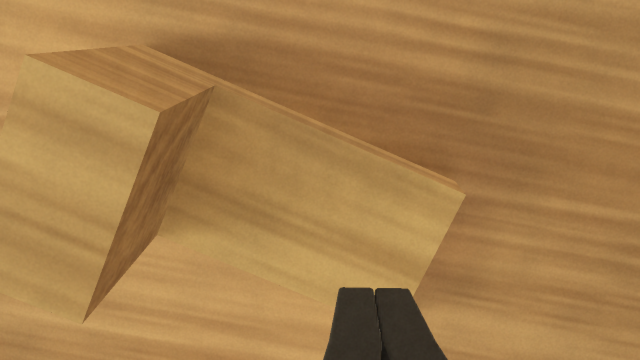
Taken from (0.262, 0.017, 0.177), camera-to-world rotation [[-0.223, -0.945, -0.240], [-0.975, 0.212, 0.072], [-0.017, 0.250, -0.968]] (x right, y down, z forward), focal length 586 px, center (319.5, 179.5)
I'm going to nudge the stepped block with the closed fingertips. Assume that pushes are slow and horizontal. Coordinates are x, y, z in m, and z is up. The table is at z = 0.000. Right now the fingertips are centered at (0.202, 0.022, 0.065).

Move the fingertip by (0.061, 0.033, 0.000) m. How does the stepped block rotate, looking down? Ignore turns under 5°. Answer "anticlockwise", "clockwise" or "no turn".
anticlockwise
